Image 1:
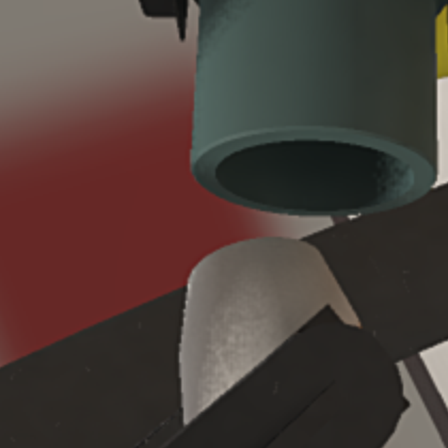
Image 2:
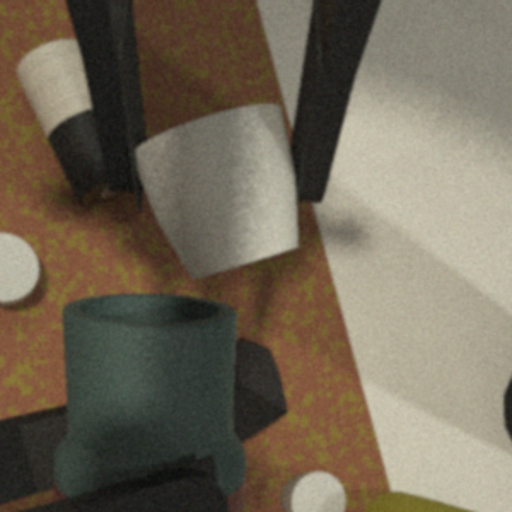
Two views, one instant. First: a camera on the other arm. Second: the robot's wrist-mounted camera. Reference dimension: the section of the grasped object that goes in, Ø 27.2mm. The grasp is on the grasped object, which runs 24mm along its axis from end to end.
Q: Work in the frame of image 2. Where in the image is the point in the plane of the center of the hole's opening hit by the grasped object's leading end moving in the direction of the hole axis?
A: [243, 314]

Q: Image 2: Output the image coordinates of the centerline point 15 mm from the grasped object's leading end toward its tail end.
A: [221, 184]

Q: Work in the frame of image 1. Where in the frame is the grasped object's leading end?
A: [257, 275]

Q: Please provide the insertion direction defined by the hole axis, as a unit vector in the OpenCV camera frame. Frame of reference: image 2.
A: [-0.05, 0.94, 0.34]

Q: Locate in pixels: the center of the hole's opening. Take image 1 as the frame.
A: [315, 179]

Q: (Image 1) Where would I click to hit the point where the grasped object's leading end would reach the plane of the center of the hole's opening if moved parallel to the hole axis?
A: [259, 214]

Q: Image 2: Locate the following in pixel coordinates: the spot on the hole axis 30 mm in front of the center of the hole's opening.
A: [150, 147]

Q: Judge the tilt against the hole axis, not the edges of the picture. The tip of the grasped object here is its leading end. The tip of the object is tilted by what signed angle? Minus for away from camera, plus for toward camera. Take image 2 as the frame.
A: +8°

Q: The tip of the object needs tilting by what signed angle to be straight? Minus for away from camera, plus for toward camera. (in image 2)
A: -8°

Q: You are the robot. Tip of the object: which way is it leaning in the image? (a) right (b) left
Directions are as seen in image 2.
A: a

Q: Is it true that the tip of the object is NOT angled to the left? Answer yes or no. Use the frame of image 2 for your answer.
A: yes

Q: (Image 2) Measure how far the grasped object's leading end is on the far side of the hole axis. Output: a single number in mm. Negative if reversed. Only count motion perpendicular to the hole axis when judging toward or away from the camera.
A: -3.6

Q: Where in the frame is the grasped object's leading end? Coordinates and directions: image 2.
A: [245, 263]

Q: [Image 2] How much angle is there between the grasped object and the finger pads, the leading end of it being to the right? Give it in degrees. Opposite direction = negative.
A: 19

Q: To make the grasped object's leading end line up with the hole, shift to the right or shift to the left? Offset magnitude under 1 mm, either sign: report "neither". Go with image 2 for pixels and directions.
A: Left

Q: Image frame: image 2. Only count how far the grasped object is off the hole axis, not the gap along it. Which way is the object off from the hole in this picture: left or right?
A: right

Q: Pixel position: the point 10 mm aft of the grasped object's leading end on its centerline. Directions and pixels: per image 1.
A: [268, 331]

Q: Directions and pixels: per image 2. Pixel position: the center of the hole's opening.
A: [151, 308]
